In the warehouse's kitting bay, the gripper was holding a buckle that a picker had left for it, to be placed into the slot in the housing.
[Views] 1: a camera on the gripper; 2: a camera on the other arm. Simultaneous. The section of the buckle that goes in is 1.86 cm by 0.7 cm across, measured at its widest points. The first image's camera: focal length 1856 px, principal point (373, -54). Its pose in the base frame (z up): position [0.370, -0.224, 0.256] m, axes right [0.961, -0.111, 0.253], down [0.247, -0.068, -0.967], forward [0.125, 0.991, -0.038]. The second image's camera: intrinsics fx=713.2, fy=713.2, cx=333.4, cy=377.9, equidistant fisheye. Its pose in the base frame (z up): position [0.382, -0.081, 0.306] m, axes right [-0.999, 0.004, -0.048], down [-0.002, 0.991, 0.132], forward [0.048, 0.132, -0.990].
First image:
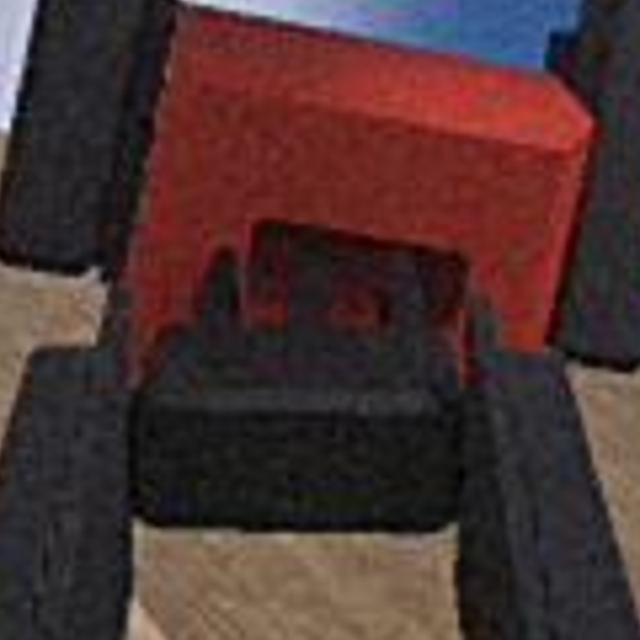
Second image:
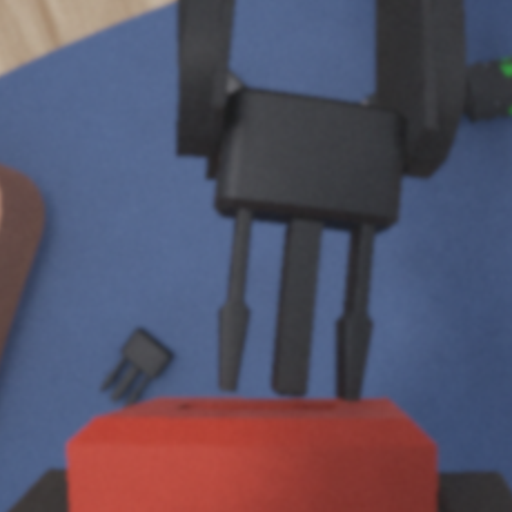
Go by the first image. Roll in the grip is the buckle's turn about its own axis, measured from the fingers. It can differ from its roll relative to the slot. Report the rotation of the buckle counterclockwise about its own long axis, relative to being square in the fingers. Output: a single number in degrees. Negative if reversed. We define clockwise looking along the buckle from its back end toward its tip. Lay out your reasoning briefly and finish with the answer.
Across its tip, its midline runs from (215, 288) to (410, 291)
Square in the fingers, that would run from (215, 287) to (410, 291)
So it's rolled about 0°
So: 0
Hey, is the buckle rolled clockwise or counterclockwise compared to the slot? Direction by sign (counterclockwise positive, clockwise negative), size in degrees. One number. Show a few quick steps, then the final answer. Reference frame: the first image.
Across its tip, its midline runs from (215, 288) to (410, 291)
Matched to the slot, that would run from (216, 269) to (408, 309)
So it's rolled about 11° counterclockwise
So: 11
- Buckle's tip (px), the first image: (312, 289)
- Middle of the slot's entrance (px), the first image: (355, 276)
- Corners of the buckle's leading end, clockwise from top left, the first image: (215, 248), (411, 252), (409, 330), (214, 327)
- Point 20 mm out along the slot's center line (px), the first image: (376, 362)
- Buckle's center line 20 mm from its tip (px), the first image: (303, 375)
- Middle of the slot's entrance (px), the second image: (257, 406)
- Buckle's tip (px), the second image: (287, 394)
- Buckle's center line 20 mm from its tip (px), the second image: (302, 233)
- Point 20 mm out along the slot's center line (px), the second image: (257, 241)
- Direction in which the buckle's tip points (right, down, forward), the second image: [-0.09, 1.00, 0.04]
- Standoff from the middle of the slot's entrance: 1.3 mm
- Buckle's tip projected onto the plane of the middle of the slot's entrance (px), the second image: (287, 405)
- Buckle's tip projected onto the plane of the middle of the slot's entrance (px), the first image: (311, 284)
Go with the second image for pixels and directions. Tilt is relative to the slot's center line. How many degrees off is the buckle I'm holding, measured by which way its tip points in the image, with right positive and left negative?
-5°
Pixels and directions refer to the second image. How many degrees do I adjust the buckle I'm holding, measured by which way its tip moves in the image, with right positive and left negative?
5°
